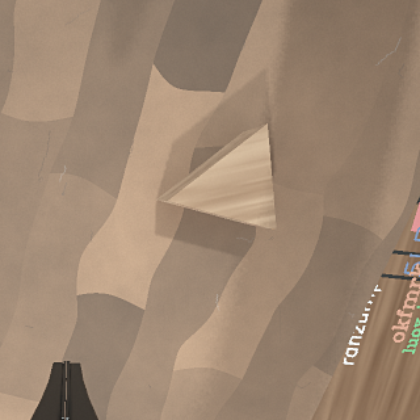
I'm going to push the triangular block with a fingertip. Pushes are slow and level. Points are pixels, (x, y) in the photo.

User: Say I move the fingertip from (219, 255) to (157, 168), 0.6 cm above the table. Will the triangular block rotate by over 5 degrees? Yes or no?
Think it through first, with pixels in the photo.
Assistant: In the photo, it goes mostly up.
The center of mass is at (226, 186). Projected to the push's height, it's at (220, 186).
The push's line passes left of the center of mass.
Pushing up, left of the center of mass, turns it clockwise.
Answer: Yes
